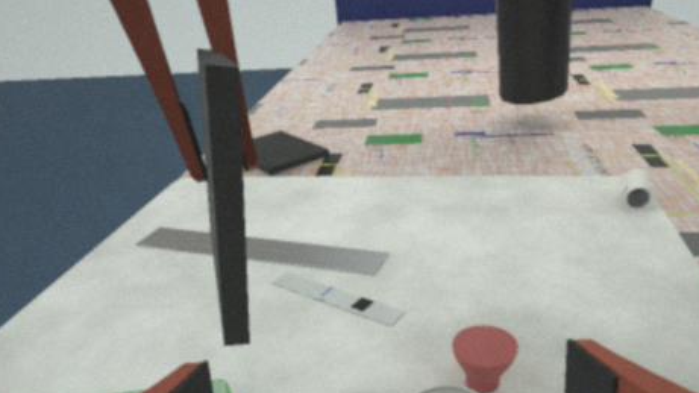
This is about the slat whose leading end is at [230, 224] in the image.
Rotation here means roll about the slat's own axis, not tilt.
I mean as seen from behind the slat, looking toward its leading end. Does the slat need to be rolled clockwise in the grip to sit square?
Yes

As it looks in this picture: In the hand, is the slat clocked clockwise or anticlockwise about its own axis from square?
Clockwise

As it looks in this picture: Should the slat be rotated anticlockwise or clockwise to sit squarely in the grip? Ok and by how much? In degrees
Anticlockwise, 15°
